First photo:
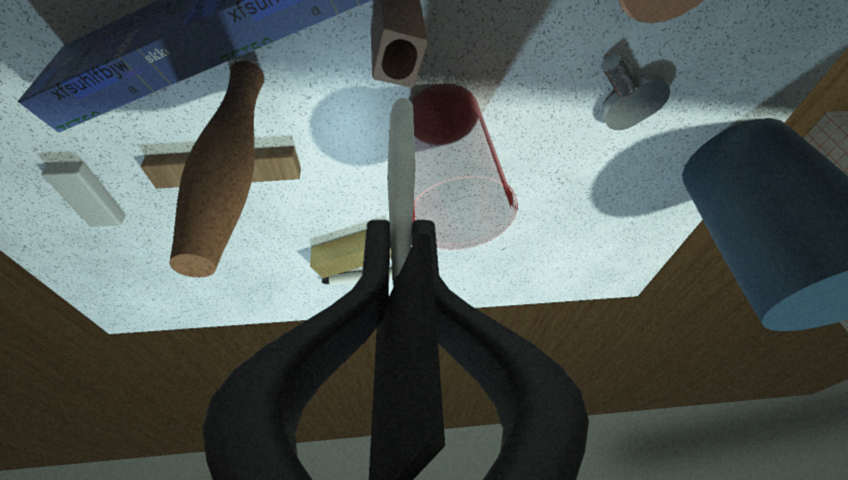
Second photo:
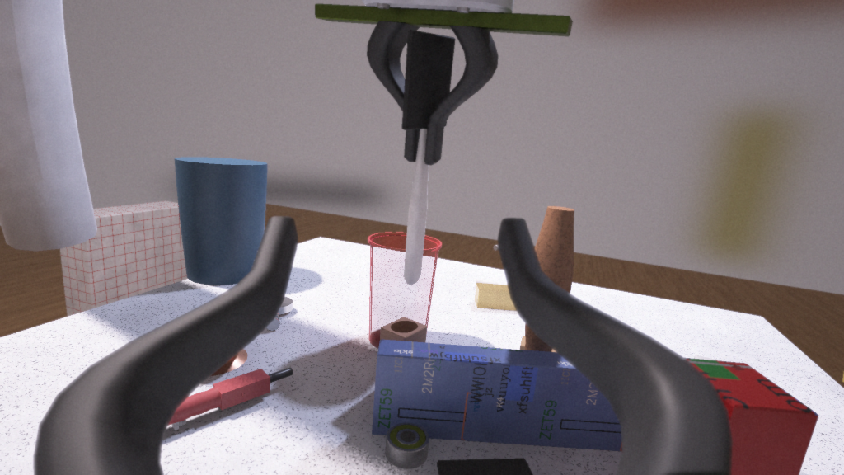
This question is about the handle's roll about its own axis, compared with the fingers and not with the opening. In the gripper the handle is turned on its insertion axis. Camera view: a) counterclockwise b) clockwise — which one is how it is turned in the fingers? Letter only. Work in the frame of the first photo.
b
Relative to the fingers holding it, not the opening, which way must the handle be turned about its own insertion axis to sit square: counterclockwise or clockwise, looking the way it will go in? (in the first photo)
Counterclockwise
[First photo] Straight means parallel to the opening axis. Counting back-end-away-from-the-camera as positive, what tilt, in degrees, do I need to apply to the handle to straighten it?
9 degrees
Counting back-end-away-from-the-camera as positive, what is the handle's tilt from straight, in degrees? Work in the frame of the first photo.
-9 degrees
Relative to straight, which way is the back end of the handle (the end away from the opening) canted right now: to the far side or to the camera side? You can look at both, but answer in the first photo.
Camera side
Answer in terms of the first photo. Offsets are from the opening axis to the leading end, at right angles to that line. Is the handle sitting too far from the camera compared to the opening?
Yes
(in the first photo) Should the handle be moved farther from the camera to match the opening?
No
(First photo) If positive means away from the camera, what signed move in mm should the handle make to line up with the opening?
-3.6 mm
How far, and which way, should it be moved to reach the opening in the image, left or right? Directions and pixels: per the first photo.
1.1 mm right
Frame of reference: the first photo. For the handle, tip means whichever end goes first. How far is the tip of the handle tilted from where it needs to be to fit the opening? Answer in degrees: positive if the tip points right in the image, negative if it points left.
+3°
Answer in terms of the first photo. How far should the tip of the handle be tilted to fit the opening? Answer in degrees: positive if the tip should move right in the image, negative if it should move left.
-3°
